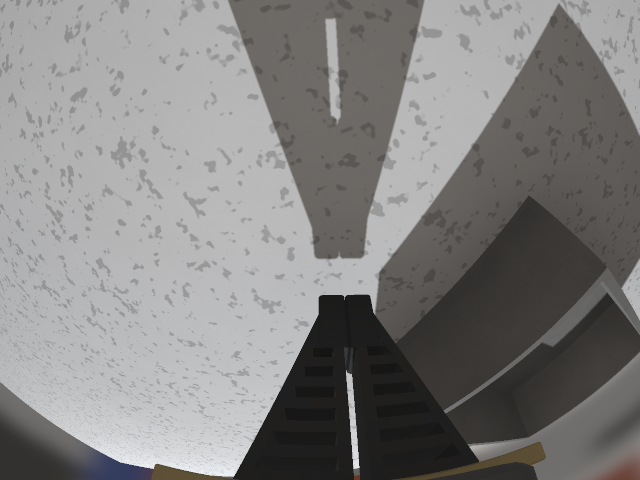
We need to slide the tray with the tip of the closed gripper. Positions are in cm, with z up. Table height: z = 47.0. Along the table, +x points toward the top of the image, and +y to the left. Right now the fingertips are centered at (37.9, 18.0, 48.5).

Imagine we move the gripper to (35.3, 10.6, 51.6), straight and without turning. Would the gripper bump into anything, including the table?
Yes
